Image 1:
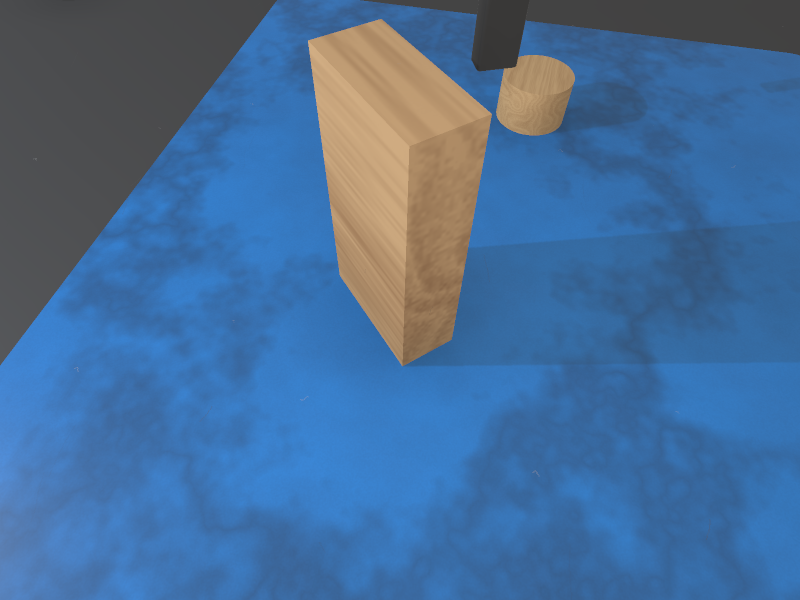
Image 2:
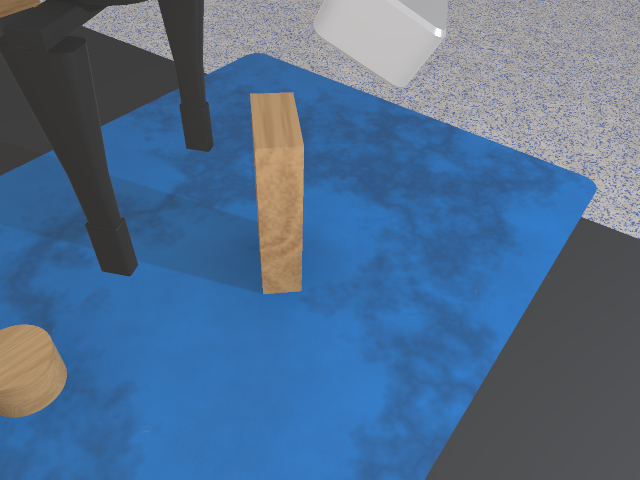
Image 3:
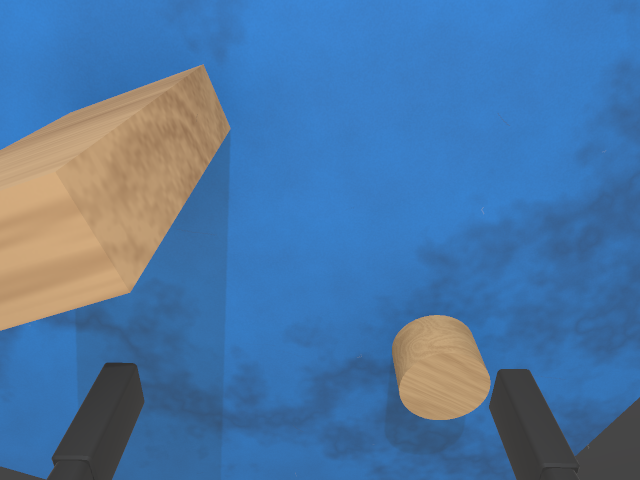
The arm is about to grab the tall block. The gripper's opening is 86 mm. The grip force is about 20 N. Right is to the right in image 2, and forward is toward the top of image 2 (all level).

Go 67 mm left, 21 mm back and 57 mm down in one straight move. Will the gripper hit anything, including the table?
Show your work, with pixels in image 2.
Path of the gripper's tip: [165, 199] to [46, 304]
Height above the table: 102 mm to 45 mm
Nothing is in the way.
Answer: No
